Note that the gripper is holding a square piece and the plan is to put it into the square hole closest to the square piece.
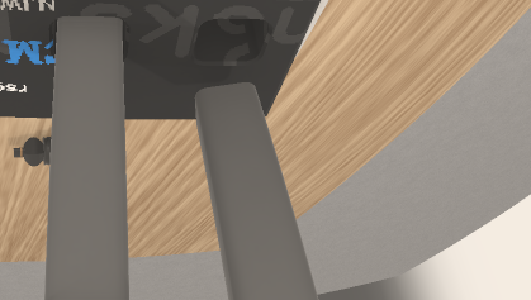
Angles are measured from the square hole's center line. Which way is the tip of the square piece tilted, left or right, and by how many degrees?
Left, 5 degrees

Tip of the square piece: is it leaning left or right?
Left.

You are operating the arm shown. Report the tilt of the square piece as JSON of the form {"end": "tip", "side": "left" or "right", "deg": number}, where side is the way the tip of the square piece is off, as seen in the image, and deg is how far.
{"end": "tip", "side": "left", "deg": 5}

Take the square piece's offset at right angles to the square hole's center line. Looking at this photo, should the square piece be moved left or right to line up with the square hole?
It should be moved right.

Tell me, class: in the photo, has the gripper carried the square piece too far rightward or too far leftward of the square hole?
It has carried it too far leftward.

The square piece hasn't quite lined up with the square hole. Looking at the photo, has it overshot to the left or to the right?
It has overshot to the left.

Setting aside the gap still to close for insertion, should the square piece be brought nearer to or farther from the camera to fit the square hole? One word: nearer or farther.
nearer

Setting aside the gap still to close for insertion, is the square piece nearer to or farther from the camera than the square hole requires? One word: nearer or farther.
farther

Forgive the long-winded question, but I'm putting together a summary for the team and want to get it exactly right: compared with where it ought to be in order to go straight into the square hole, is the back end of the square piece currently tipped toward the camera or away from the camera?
Toward

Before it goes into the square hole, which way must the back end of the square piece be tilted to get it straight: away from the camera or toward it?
The back end must be tilted 15° away from the camera.

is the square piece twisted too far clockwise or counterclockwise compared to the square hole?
counterclockwise
